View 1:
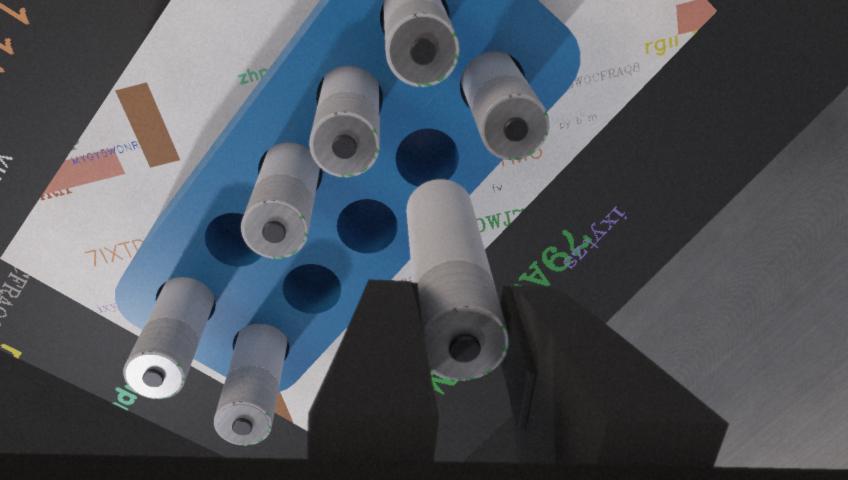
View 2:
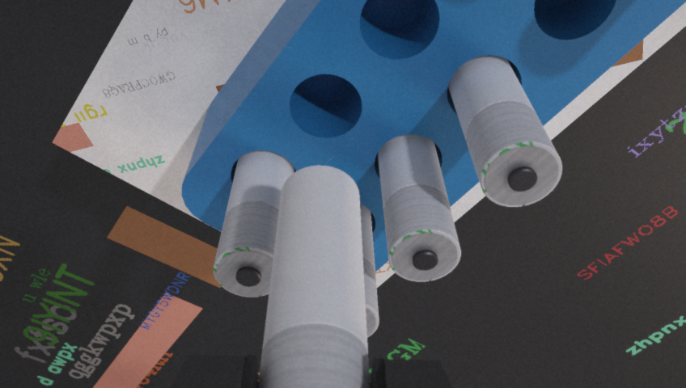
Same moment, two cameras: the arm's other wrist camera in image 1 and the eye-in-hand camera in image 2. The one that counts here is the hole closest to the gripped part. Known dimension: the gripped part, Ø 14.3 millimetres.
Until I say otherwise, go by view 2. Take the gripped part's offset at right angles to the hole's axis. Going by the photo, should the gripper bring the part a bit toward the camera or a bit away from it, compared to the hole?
A bit toward the camera, 0.7 mm.
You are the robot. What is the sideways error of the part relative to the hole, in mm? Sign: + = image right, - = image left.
-0.6 mm
